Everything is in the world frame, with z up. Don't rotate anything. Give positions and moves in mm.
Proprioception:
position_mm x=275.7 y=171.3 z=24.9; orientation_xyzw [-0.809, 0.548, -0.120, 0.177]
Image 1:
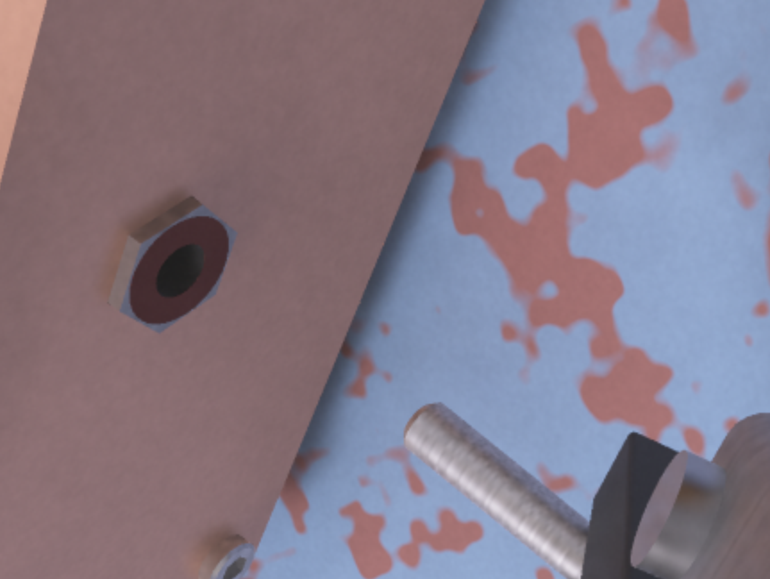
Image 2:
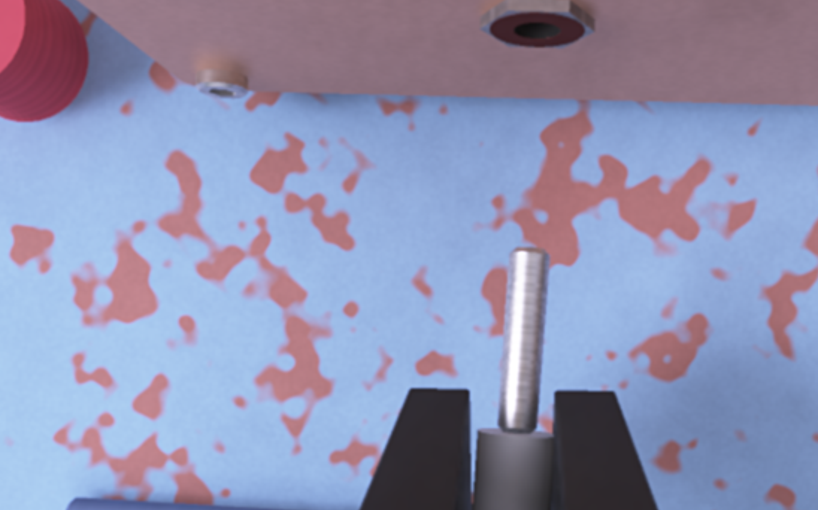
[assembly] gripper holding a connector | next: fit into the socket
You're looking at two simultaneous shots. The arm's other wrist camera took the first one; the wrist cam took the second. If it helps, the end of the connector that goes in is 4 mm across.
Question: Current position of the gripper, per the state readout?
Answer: x=275.7 y=171.3 z=24.9
